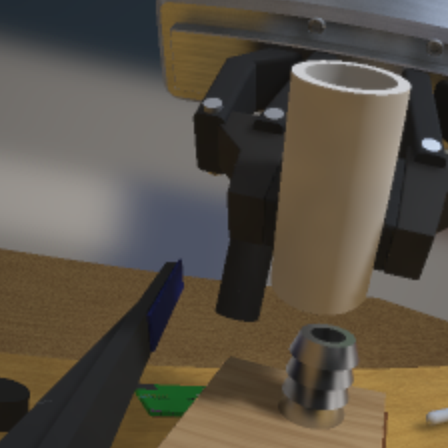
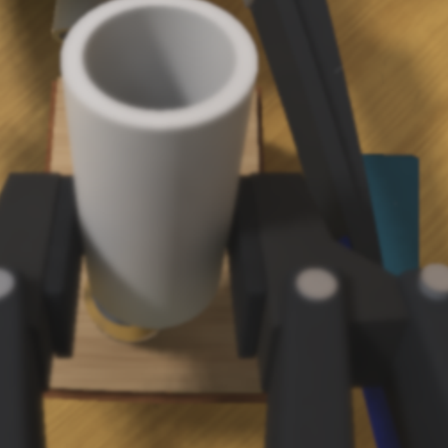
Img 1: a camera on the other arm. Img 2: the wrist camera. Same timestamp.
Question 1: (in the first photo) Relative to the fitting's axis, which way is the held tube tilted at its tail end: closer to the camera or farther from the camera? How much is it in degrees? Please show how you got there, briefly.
If it were straight, the held tube would be seen about 73° from end-on
It's seen about 53° from end-on
Its tail end leans 73 - 53 = 20° closer to the camera, so its leading end points farther from the camera
Final answer: Closer, 20 deg
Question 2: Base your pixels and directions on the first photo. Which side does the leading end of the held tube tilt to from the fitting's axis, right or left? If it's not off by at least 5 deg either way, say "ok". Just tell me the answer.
ok
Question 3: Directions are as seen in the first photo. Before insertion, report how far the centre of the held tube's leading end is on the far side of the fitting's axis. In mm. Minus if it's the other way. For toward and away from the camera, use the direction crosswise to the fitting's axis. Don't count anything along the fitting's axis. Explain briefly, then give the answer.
Leading end at [319, 283], fitting at [328, 334]
Gap along the axis ≈ 12.2 mm
Pushed straight on, it lands at [309, 333]
Its miss has a component of 2.6 px closer to the camera
Scale that way ≈ 1.7 px/mm
Offset = 2.6 / 1.7 = 1.5 mm
Final answer: -1.5
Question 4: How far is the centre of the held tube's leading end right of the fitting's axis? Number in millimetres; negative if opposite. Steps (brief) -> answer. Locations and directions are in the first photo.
Leading end at [319, 283], fitting at [328, 334]
Gap along the axis ≈ 12.2 mm
Pushed straight on, it lands at [309, 333]
Its miss has a component of 19.1 px left
Scale that way ≈ 4.38 px/mm
Offset = 19.1 / 4.38 = 4.4 mm
Final answer: -4.4
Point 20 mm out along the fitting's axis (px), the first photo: [345, 252]
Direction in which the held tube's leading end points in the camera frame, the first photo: [-0.08, 0.85, 0.51]
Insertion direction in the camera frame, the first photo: [-0.16, 0.97, 0.20]
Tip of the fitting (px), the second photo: [128, 290]
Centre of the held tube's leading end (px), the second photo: [154, 268]
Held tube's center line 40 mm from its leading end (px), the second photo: [158, 95]
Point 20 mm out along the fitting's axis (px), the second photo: [125, 270]
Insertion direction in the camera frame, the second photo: [-0.02, 0.37, 0.93]
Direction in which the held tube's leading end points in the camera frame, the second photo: [-0.01, 0.67, 0.75]
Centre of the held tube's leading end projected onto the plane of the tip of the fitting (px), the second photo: [153, 280]
